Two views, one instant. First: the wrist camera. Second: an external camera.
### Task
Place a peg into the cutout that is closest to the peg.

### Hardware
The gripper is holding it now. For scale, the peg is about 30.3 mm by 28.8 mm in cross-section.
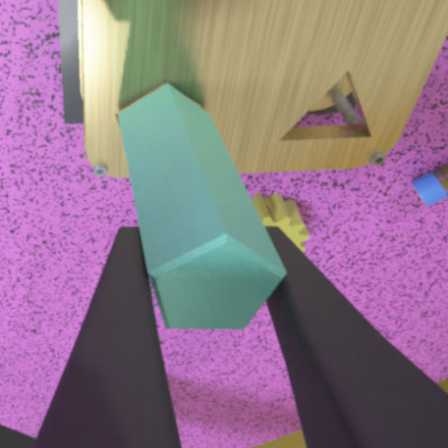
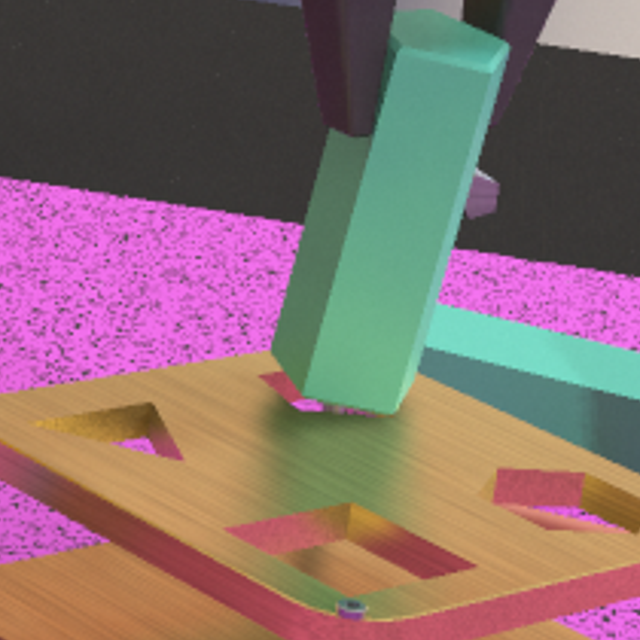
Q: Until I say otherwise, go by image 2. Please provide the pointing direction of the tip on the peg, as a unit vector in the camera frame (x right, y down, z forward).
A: [-0.23, 0.91, 0.33]

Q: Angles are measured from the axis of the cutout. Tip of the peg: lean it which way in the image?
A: Right

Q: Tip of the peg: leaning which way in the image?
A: Left

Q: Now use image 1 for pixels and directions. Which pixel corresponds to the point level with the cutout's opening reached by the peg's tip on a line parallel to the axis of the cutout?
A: (160, 121)

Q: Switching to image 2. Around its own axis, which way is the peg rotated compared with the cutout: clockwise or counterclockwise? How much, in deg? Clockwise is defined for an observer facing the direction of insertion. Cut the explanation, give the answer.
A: clockwise, 3 deg

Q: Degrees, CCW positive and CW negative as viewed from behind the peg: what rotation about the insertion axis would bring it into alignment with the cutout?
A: 3°

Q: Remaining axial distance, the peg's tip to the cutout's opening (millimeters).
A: 2.4 mm

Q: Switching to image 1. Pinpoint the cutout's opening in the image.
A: (160, 124)

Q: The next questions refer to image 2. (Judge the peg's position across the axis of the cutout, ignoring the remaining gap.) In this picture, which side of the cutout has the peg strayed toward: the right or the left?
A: It has strayed toward the right.

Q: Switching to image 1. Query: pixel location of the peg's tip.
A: (161, 125)

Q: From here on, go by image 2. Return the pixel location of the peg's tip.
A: (342, 381)

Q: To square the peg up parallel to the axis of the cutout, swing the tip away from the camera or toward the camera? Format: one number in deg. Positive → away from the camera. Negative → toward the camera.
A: -6

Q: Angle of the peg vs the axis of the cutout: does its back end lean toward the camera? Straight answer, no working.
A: yes

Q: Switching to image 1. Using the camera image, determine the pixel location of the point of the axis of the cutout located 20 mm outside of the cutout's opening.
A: (169, 163)

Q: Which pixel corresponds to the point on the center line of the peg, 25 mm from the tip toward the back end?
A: (174, 166)

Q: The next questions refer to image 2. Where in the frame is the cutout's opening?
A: (335, 390)

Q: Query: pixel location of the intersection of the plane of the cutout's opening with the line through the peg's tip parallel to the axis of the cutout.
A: (340, 392)

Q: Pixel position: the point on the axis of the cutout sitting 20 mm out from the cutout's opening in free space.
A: (350, 296)

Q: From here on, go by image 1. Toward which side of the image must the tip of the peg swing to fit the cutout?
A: Right

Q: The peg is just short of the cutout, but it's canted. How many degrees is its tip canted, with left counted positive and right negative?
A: +2°
